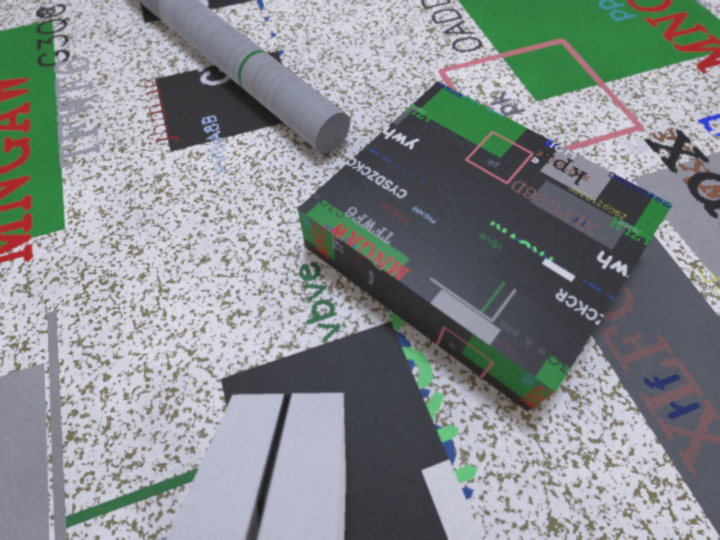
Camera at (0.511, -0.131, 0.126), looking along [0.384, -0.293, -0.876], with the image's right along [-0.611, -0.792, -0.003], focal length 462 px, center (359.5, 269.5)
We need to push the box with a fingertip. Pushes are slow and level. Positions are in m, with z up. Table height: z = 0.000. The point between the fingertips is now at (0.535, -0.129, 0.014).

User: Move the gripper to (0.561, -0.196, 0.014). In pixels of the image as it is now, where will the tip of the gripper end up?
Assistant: (431, 216)

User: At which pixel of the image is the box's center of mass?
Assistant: (477, 227)

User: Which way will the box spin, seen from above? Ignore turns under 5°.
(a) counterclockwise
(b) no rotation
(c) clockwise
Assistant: c
